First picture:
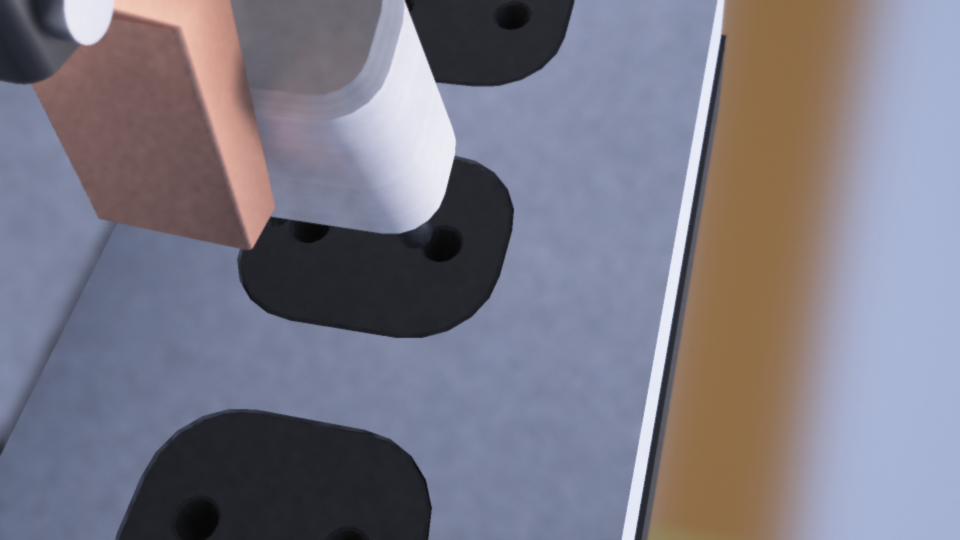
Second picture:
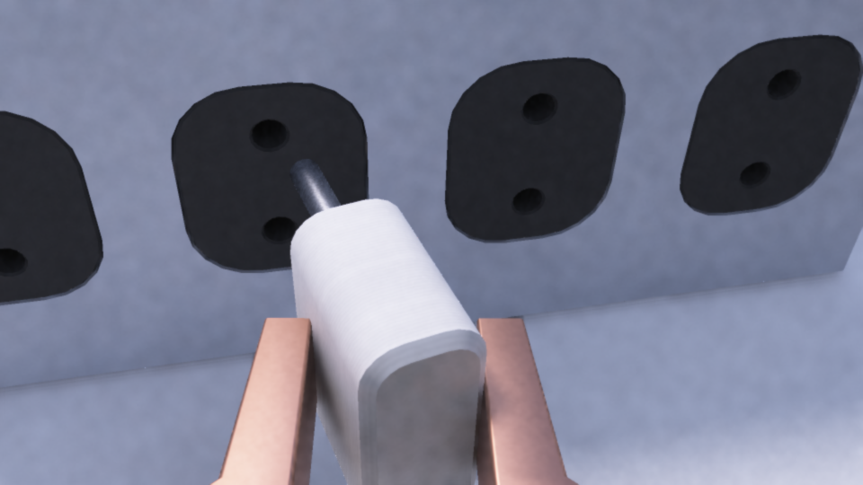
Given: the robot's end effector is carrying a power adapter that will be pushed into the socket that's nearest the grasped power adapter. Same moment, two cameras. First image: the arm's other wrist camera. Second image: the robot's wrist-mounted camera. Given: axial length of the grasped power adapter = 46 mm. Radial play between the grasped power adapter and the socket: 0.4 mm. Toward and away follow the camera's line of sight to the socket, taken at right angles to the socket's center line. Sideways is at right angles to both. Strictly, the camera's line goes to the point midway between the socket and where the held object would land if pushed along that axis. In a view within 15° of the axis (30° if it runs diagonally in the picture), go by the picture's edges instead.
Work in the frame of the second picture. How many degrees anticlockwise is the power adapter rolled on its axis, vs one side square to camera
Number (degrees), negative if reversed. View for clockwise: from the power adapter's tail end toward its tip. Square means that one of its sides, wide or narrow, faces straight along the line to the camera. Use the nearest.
-17.4
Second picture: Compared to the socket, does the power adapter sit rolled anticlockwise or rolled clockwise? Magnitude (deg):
clockwise, 0.1 deg
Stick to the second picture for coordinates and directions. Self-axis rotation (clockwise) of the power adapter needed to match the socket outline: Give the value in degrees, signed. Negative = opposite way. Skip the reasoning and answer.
-0.1
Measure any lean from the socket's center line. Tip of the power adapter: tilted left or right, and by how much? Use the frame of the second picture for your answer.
Left by 11.5°
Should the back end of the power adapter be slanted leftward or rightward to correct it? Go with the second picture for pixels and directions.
It should be slanted leftward.
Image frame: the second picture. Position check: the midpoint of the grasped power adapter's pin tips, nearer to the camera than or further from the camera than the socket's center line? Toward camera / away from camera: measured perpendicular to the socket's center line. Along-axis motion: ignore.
further
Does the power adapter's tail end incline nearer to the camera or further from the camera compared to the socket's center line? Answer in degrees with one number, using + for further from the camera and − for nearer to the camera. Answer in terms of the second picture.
-0.7
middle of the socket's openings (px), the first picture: (374, 234)
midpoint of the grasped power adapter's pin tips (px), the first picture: (345, 223)
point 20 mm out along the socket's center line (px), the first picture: (339, 142)
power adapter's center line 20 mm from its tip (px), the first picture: (295, 152)
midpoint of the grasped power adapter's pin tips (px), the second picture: (307, 220)
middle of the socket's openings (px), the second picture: (275, 185)
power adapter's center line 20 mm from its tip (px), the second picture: (351, 305)
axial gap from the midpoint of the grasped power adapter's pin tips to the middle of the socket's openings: 8.6 mm
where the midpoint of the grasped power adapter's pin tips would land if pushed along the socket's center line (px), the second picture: (301, 186)
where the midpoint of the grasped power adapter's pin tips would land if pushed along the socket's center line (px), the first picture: (360, 258)
